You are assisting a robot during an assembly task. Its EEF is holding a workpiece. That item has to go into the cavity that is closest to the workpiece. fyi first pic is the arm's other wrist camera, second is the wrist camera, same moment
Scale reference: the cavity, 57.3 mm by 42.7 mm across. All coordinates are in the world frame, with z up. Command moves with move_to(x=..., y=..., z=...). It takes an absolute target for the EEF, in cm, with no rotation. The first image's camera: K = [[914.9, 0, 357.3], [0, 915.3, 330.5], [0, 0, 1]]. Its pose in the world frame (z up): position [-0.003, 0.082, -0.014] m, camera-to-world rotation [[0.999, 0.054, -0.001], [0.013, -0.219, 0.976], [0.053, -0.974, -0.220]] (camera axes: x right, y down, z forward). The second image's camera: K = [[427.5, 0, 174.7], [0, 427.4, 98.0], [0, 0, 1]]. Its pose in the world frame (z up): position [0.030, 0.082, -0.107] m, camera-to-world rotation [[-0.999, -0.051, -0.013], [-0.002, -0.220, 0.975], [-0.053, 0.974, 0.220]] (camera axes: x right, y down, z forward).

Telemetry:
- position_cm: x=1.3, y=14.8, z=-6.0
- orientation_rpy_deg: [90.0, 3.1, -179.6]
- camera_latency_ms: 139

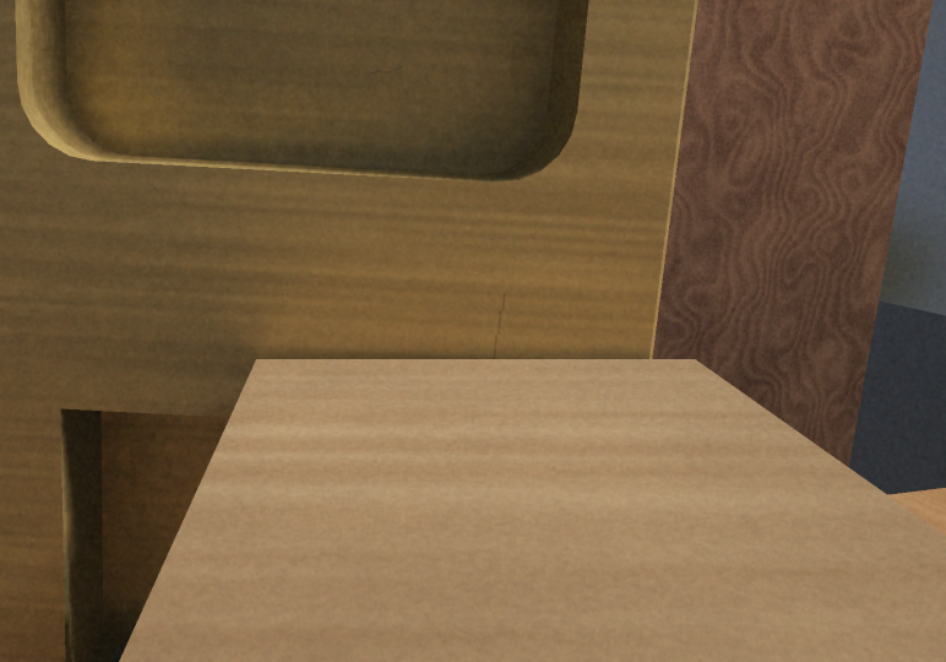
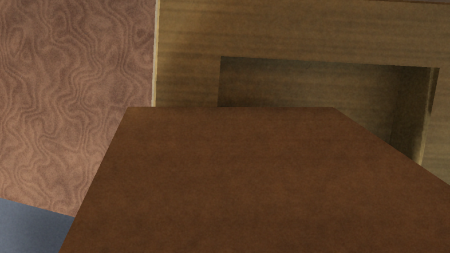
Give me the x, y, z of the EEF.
x=1.3, y=14.8, z=-6.0

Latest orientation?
[90.0, 3.1, -179.6]

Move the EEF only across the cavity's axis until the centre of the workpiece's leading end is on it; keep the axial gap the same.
move_to(x=-1.1, y=14.8, z=-7.1)
